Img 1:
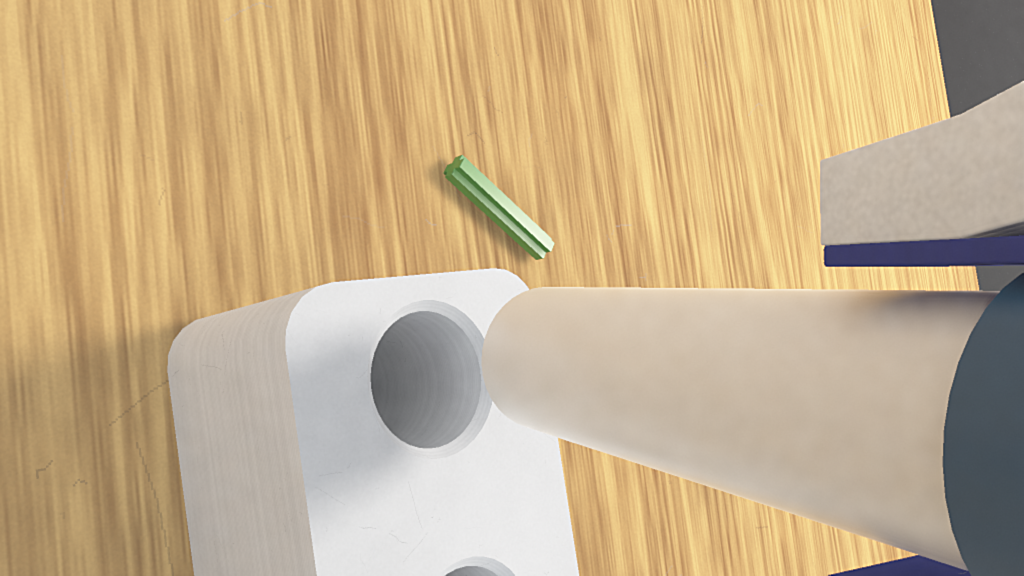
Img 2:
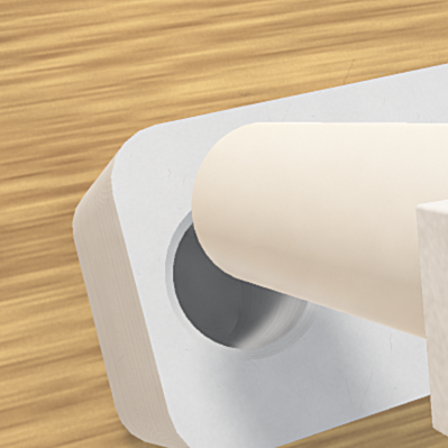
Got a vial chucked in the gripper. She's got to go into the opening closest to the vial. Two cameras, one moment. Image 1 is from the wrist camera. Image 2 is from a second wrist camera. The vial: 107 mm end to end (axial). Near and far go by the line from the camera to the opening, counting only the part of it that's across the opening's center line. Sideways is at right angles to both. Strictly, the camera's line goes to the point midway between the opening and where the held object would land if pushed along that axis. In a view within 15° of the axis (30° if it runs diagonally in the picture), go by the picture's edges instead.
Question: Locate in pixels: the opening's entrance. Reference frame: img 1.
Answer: (434, 378)

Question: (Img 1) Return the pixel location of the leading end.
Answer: (543, 357)

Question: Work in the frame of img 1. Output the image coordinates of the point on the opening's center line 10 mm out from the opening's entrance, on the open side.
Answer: (465, 375)

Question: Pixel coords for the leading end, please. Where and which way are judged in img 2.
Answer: (261, 201)

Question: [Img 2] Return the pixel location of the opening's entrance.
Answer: (246, 273)

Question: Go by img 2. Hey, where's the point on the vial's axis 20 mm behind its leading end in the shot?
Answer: (324, 211)

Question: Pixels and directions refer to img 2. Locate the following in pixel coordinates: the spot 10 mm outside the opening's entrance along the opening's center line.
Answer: (263, 267)

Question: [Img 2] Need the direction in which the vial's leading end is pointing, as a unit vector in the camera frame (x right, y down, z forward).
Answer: [-0.45, 0.00, 0.89]

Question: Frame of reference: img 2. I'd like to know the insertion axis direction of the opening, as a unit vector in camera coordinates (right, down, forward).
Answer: [-0.28, 0.26, 0.92]

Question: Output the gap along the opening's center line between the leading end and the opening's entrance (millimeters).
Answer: 21

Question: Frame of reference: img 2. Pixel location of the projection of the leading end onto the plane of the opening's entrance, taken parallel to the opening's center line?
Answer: (226, 221)

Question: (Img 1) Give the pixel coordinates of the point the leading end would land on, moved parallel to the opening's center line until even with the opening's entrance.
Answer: (473, 365)

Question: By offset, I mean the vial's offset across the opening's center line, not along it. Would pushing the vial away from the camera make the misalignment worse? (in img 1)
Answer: Yes

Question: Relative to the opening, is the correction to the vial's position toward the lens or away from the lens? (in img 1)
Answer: Toward the lens

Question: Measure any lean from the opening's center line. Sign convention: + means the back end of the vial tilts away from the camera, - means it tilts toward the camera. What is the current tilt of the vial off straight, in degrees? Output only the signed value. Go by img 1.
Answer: -16.2

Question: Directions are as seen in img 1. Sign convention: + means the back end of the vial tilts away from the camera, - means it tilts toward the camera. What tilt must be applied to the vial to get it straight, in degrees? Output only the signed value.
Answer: +16.2

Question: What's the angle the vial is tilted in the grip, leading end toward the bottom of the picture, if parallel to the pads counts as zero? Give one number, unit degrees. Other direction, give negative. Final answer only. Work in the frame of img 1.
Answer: 0.0

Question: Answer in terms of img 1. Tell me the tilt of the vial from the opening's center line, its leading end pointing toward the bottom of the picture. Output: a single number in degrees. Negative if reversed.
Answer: -7.6

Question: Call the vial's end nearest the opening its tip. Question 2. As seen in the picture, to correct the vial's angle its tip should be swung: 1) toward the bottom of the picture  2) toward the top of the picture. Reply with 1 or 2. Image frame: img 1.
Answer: 1

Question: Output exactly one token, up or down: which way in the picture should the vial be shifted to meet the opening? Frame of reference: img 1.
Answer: down

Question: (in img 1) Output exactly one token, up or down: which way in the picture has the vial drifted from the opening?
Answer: up

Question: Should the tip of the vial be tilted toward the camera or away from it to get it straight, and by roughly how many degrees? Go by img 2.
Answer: Away from the camera, 3.9°
